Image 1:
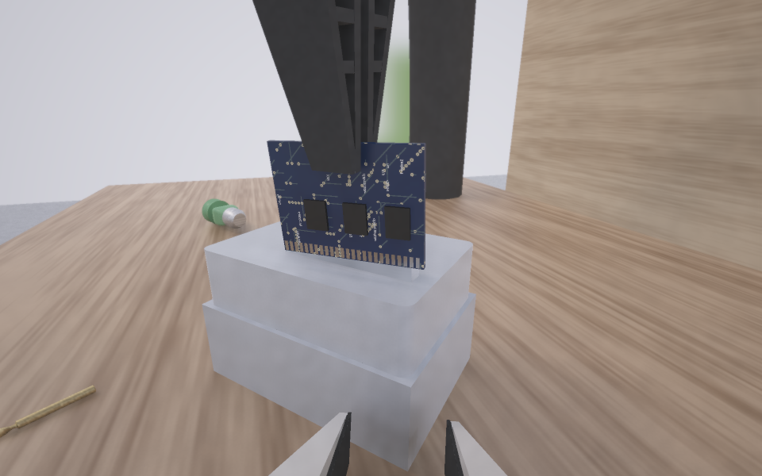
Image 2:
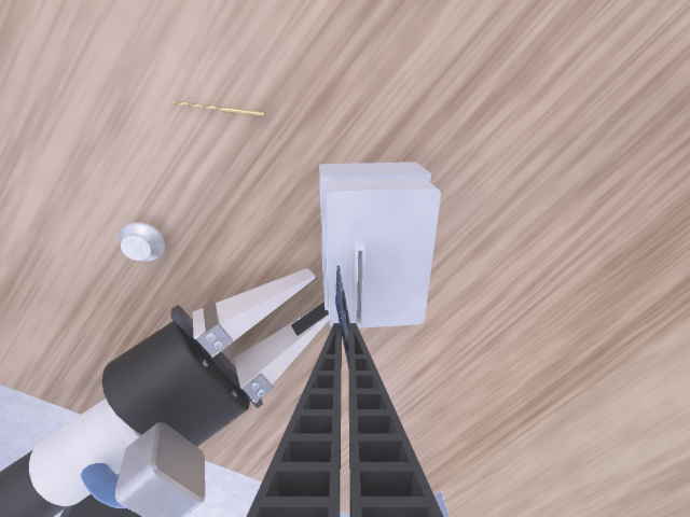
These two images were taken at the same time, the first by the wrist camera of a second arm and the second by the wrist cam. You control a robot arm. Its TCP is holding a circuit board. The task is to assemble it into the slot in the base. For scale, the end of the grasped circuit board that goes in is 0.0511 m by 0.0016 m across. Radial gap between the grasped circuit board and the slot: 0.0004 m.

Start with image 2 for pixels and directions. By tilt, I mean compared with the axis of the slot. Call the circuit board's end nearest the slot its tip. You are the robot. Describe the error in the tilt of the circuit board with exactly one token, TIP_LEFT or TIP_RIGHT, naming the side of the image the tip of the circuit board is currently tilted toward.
TIP_RIGHT

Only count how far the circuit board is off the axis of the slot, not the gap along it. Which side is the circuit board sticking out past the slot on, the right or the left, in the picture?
left

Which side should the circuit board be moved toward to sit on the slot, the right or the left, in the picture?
right

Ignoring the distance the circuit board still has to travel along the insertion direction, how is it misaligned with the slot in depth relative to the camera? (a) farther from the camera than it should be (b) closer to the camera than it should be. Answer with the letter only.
a

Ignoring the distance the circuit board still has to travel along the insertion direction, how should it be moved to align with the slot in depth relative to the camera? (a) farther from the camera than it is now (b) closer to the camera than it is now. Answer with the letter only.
b

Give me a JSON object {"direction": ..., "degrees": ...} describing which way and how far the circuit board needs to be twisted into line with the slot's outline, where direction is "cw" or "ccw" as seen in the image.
{"direction": "cw", "degrees": 9}

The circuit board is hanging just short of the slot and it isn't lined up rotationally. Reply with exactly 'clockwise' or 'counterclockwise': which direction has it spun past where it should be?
counterclockwise

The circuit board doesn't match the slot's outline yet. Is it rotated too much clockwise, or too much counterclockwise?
It's rotated too much counterclockwise.

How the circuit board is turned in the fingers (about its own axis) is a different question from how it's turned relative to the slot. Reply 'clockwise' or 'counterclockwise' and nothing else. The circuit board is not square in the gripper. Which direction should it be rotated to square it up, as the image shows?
clockwise

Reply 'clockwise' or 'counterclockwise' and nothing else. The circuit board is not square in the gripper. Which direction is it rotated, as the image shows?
counterclockwise

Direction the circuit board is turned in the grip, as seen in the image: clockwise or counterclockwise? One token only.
counterclockwise
